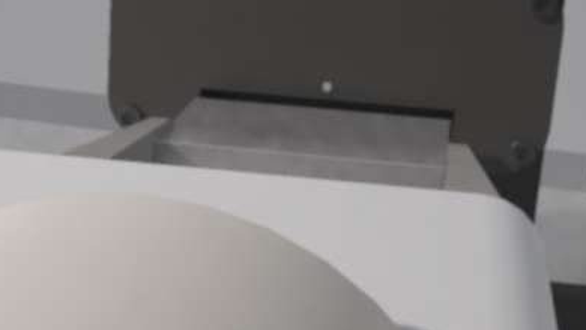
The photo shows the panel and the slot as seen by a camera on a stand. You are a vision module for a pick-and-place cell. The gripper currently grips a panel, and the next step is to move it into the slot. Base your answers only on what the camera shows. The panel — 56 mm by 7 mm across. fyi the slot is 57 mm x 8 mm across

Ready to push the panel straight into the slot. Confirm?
Yes. It's lined up and straight, so slide it straight in.
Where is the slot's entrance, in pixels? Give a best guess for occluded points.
(324, 117)
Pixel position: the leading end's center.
(320, 124)
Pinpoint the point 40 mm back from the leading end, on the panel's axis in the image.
(300, 163)
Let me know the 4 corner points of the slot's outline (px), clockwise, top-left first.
(200, 88), (454, 110), (450, 146), (198, 123)
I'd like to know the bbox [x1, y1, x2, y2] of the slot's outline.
[198, 88, 454, 146]
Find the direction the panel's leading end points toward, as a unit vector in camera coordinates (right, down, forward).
[0.15, -0.36, 0.92]
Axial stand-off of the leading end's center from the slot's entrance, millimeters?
Hard to tell when looking along the axis: probably 0 to 23 mm. A side view would help.
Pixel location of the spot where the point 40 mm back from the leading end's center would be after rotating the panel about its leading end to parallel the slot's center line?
(301, 163)
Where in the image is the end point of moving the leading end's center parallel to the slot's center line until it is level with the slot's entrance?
(324, 117)
